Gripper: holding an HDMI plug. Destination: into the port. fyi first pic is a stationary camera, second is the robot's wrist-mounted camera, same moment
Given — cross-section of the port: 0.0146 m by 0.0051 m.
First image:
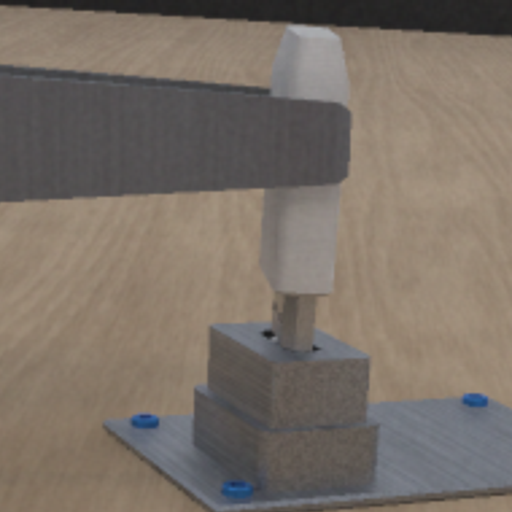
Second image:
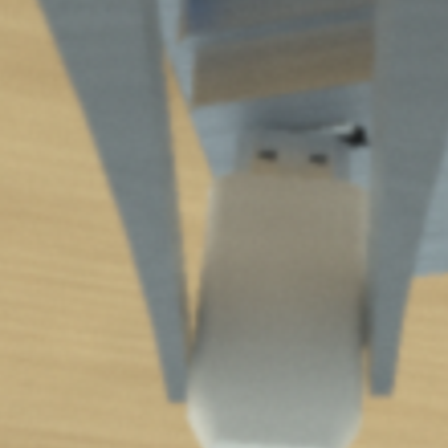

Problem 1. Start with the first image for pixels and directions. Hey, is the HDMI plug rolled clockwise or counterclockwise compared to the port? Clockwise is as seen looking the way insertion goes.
Clockwise
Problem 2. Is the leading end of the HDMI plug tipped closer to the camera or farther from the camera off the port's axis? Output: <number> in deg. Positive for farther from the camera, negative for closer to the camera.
2.5
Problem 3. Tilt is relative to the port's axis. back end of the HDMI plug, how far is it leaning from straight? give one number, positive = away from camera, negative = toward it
-2.5°
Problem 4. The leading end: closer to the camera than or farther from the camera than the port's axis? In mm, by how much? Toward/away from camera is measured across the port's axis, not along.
Closer, 2 mm
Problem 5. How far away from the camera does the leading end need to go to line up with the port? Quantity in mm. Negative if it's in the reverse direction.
2
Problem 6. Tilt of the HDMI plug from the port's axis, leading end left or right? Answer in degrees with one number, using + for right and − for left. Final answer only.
-1.3
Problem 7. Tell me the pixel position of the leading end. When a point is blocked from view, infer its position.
(290, 339)
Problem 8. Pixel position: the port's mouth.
(288, 340)
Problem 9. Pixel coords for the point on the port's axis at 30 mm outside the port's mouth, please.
(298, 139)
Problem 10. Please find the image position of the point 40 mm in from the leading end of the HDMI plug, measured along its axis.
(310, 68)
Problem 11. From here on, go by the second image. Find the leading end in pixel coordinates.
(293, 142)
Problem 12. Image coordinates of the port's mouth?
(307, 140)
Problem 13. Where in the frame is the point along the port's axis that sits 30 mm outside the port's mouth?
(306, 341)
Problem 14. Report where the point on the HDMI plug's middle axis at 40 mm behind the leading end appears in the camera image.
(273, 421)
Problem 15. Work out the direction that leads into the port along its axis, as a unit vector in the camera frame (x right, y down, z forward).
[0.01, -0.87, 0.49]
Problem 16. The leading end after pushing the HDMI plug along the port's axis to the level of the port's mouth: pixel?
(293, 139)
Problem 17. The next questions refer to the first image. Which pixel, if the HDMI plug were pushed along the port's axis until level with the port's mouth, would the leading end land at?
(290, 342)
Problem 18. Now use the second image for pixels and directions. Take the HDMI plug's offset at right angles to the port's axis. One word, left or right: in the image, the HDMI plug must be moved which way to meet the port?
right
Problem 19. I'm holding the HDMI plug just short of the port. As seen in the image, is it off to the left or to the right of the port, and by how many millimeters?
To the left, 2 mm
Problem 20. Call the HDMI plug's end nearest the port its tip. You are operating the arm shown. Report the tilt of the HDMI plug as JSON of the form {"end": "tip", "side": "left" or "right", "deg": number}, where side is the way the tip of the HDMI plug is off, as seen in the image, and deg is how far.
{"end": "tip", "side": "right", "deg": 2.7}
